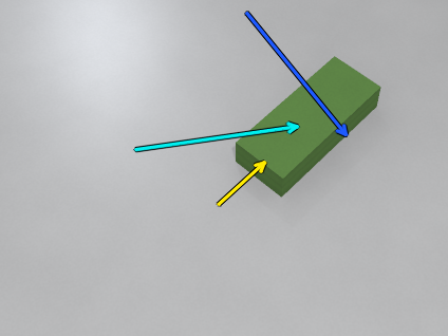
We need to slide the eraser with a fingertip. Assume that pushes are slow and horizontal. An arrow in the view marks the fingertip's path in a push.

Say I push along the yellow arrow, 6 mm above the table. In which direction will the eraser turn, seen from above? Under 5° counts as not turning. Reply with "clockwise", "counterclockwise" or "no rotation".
no rotation
